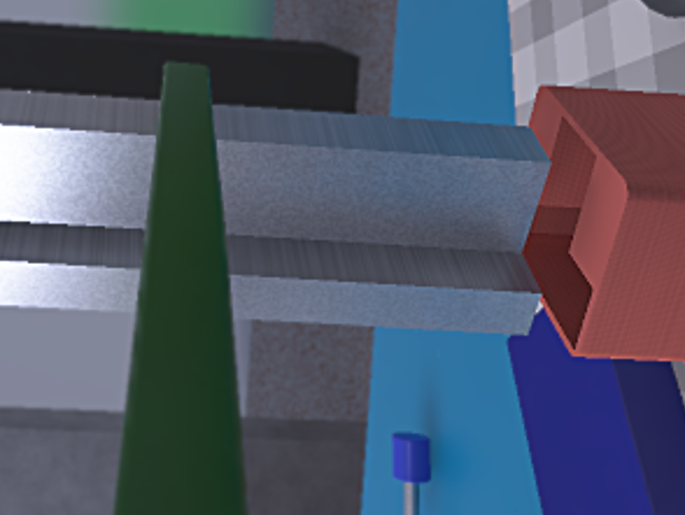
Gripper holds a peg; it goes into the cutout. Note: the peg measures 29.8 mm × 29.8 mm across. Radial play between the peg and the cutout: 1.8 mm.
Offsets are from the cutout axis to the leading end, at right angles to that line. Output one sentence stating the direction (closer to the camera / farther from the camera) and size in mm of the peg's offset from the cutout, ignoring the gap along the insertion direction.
The peg is 3.0 mm closer to the camera.
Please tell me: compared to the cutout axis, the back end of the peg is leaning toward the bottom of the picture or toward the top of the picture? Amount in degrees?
0°
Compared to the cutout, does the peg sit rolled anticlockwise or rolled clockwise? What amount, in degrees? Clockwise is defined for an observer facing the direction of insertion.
clockwise, 5°
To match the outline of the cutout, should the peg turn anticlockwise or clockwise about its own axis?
anticlockwise
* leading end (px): [519, 210]
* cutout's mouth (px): [556, 212]
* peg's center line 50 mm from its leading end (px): [247, 193]
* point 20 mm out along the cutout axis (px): [451, 206]
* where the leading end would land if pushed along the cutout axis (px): [564, 213]
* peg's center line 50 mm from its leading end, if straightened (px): [247, 194]
